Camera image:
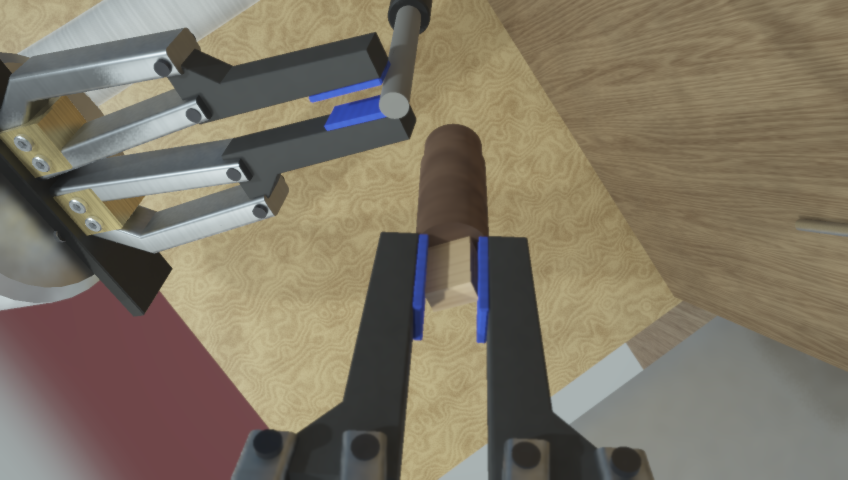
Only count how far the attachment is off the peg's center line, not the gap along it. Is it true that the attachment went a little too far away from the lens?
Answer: Yes

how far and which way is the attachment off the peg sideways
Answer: 16.1 mm right

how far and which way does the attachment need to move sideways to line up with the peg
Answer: 16.1 mm left
